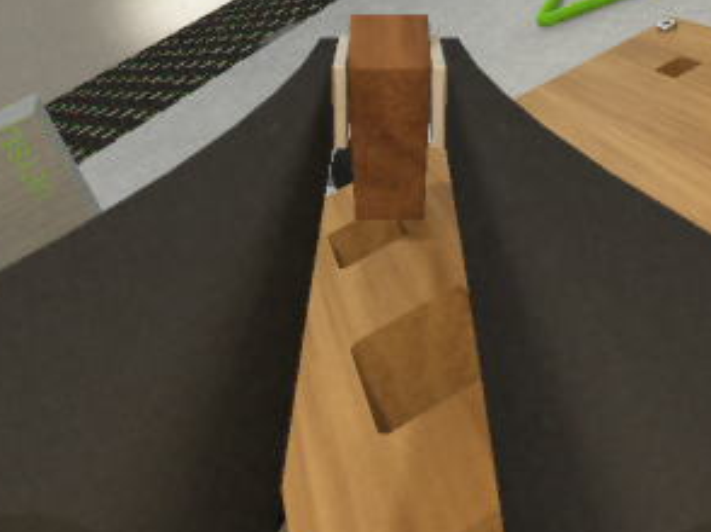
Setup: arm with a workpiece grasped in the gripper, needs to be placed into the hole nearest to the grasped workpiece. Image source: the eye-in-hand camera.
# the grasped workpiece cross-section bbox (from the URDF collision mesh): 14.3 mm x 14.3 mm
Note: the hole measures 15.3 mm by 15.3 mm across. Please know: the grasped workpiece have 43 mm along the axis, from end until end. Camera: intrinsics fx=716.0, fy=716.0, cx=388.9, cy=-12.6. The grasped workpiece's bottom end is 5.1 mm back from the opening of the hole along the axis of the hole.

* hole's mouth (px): [366, 234]
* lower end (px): [389, 192]
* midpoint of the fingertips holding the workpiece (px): [389, 71]
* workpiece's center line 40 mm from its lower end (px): [389, 53]
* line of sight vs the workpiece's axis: 37°
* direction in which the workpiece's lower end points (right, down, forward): [0.00, 0.80, 0.61]
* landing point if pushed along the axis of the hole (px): [398, 212]

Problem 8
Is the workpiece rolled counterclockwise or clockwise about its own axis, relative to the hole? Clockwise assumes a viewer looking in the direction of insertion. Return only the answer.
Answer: clockwise

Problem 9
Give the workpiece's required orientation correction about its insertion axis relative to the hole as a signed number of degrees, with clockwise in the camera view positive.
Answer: -21°

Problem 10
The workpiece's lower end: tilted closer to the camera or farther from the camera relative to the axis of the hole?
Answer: farther

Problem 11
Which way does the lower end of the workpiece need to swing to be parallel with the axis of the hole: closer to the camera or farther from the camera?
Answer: closer

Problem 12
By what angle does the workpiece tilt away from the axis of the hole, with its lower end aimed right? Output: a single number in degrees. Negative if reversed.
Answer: -14

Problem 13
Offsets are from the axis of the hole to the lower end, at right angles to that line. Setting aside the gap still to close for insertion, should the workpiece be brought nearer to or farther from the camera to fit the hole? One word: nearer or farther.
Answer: nearer

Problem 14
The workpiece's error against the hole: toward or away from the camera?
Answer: Away
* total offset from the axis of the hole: 8.4 mm
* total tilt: 32°
